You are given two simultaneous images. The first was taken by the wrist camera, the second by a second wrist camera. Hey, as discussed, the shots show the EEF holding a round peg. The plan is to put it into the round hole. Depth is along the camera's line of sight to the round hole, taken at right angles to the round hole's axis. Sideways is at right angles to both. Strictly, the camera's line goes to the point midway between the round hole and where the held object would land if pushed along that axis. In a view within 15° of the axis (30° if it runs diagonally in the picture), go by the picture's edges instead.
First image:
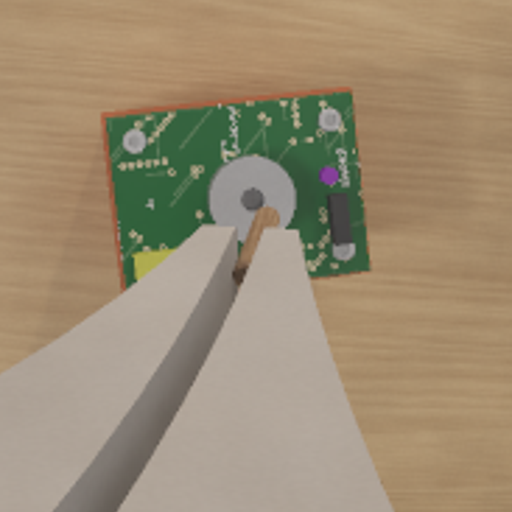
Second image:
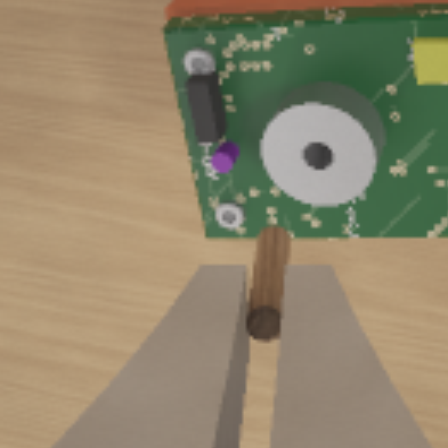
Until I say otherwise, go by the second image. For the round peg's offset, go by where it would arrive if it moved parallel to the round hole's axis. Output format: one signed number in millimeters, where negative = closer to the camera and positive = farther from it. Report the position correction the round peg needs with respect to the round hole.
1.2

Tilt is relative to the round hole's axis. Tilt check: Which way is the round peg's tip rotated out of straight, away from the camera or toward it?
The tip is rotated 17.0° away from the camera.

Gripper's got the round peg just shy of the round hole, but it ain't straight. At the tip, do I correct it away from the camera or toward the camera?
Toward

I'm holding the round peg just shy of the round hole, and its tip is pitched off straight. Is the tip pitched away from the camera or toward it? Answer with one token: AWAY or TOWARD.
AWAY

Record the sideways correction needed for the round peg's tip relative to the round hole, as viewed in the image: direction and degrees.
Right, 6.3°

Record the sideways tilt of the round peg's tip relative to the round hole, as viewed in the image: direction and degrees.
Left, 6.3°
